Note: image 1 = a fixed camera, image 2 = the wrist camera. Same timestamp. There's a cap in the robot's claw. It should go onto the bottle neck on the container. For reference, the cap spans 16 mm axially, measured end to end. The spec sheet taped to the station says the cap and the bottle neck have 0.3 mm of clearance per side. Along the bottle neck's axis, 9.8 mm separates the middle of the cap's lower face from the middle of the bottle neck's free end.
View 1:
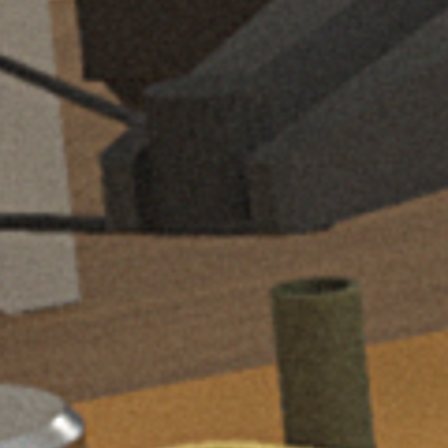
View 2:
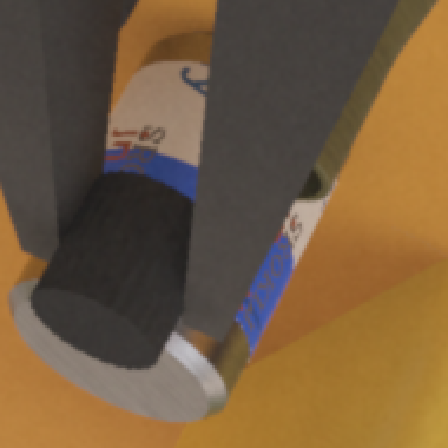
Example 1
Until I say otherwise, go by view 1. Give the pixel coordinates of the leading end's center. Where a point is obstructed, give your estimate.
(219, 211)

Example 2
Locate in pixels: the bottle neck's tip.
(314, 286)

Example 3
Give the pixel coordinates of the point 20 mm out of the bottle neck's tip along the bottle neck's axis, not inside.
(299, 124)

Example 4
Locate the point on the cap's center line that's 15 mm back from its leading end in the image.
(206, 89)

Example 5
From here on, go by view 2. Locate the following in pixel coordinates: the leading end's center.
(156, 213)

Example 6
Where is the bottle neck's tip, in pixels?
(283, 172)

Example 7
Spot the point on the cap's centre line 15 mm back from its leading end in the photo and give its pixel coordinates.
(95, 326)

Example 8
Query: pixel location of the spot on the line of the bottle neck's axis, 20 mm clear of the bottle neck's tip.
(206, 322)

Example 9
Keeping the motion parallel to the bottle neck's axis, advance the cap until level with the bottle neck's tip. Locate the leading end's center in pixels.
(193, 144)

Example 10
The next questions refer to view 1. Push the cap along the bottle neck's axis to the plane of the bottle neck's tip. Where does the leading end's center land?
(226, 290)

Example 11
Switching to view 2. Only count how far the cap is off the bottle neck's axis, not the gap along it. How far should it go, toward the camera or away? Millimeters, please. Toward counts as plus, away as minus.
+3.6 mm

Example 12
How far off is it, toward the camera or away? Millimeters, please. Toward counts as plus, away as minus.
-3.6 mm

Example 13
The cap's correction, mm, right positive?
10.1 mm

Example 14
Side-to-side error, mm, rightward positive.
-10.1 mm

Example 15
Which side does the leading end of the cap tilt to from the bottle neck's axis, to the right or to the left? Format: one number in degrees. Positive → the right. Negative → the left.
0
